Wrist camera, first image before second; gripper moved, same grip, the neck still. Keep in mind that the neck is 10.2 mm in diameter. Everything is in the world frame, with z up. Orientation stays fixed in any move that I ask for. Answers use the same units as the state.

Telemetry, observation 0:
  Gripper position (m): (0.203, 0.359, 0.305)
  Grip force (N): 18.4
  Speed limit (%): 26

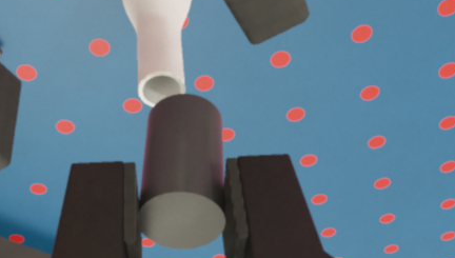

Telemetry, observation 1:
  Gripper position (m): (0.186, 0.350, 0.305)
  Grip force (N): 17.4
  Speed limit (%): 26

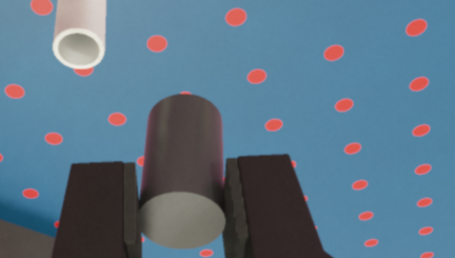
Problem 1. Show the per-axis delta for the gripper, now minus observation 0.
(-0.017, -0.009, 0.000)
